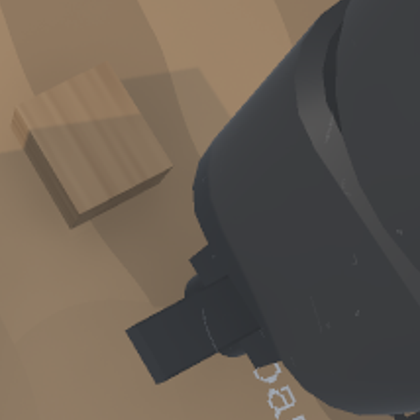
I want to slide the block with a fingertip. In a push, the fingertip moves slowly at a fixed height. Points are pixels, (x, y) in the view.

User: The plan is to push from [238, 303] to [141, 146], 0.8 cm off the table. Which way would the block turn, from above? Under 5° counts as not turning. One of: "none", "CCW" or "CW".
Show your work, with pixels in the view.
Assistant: In the view, it goes mostly up.
The center of mass is at [88, 145].
The push's line passes right of the center of mass.
Pushing up, right of the center of mass, turns it counterclockwise.
Answer: CCW
